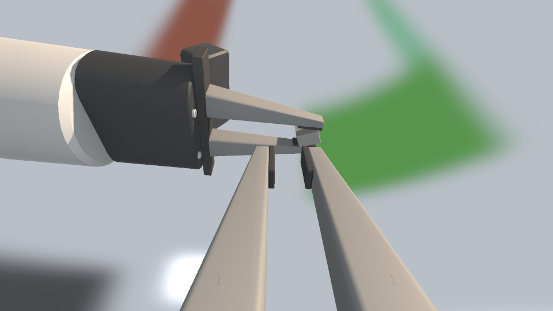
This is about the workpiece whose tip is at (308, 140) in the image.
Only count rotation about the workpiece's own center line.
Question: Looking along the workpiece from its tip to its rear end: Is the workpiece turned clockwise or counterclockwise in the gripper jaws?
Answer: counterclockwise
